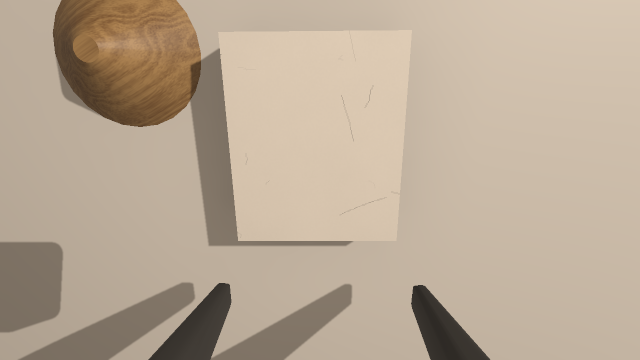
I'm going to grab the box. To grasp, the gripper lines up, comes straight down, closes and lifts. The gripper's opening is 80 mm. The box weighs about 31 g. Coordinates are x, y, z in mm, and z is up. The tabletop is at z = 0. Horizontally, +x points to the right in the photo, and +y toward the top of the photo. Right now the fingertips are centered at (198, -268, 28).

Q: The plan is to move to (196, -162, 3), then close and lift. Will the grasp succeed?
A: Yes
